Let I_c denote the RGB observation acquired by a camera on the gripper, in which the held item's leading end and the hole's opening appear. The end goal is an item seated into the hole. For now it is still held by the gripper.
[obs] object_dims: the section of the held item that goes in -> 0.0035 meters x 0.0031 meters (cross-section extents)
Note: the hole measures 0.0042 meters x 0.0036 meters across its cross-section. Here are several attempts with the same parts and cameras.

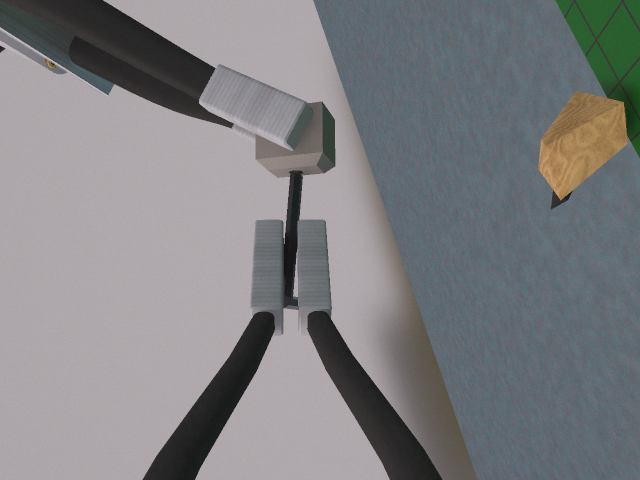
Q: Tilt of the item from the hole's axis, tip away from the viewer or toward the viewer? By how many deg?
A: Toward, 2°
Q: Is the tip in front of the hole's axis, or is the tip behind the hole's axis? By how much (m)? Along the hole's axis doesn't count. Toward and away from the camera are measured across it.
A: Behind, 0.0013 m
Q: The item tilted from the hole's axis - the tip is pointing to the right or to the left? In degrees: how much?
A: Right, 5°

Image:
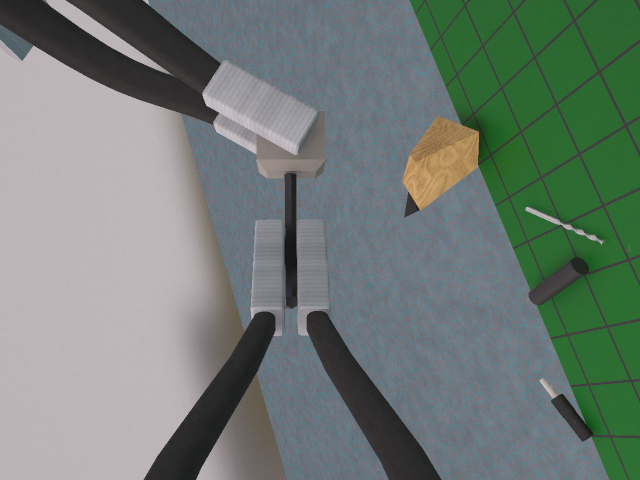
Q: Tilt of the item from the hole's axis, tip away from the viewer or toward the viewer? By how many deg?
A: Toward, 2°
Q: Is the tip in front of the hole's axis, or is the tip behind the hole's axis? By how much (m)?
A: In front, 0.0038 m
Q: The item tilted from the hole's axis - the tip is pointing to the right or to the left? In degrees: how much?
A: 0°

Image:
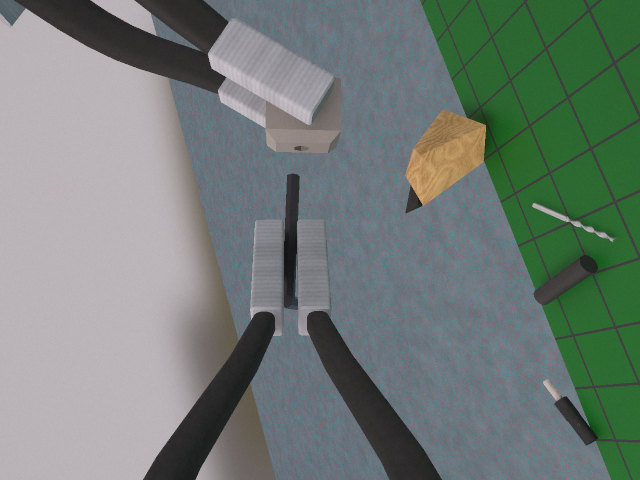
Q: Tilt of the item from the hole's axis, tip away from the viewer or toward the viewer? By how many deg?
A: 0°
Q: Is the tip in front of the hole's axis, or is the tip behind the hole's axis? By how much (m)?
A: Behind, 0.0099 m
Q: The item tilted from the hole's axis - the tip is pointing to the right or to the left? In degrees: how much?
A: Right, 2°

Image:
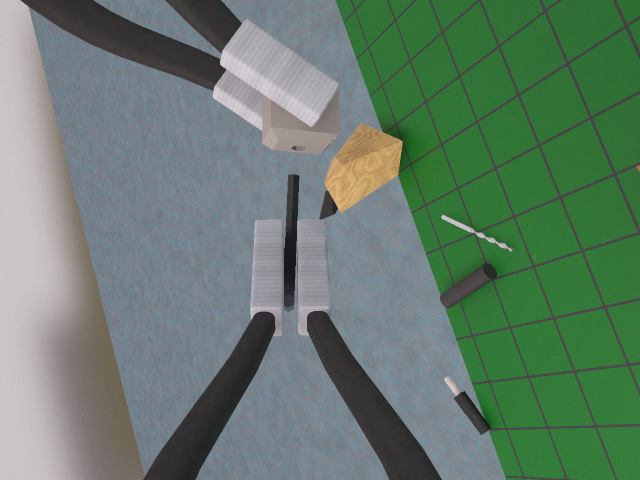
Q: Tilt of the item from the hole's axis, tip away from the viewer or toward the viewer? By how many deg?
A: Away, 2°
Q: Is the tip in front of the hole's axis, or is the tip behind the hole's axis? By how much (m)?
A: Behind, 0.0026 m
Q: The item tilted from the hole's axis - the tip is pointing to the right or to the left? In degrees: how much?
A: Right, 2°

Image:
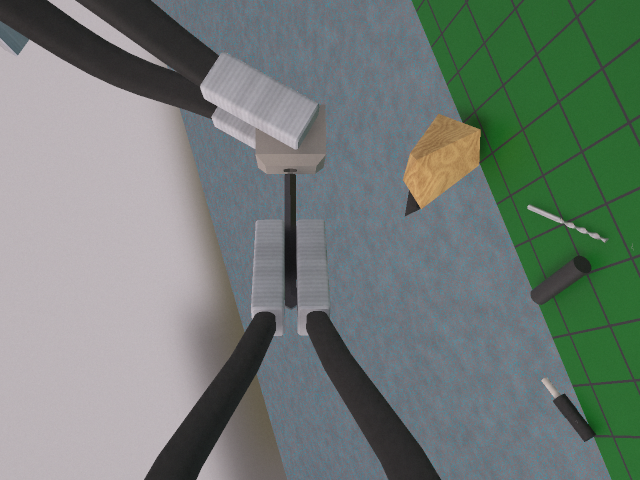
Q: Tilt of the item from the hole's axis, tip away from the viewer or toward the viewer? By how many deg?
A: 0°
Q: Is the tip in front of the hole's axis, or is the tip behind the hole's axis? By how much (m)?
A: 0.0000 m
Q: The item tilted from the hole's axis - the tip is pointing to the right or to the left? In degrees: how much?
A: 0°

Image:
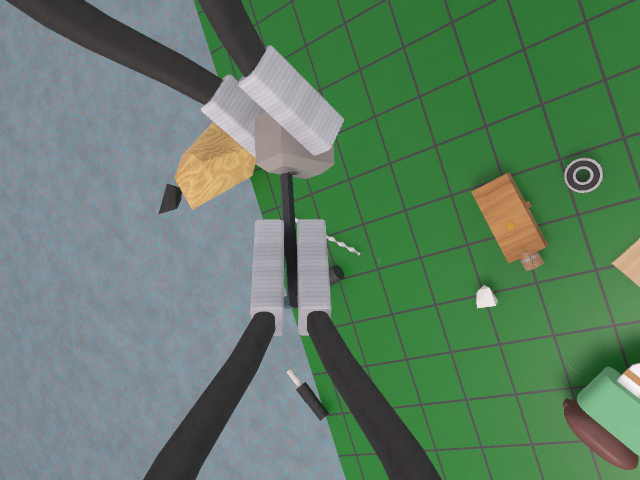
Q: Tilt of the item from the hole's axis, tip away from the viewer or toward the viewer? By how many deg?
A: Toward, 2°
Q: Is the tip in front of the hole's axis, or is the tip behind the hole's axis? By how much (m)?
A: In front, 0.0053 m
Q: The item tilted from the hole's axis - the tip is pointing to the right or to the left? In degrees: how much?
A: Left, 2°

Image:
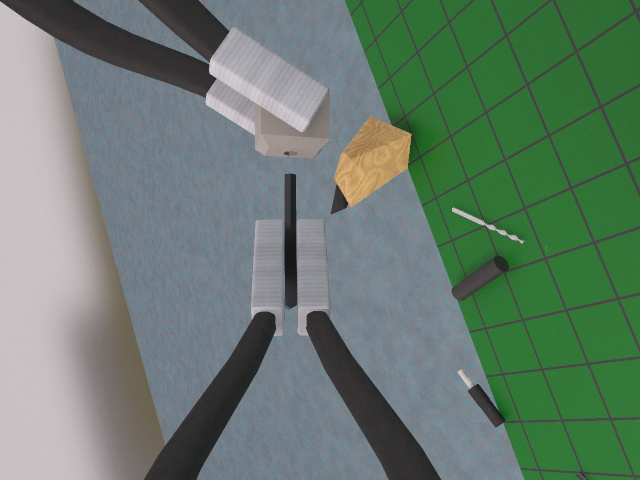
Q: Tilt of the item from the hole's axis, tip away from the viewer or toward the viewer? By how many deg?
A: 0°
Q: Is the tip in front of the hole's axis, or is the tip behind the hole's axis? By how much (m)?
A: Behind, 0.0010 m
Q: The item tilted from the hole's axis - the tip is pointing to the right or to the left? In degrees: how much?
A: 0°

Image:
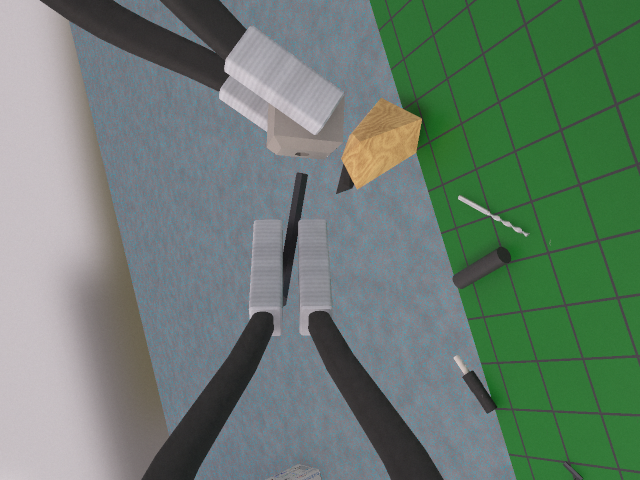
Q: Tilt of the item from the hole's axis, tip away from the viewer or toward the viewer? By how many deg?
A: Toward, 9°
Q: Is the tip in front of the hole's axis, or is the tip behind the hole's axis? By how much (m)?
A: In front, 0.0023 m
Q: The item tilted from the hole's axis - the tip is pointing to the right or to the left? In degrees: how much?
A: Right, 7°
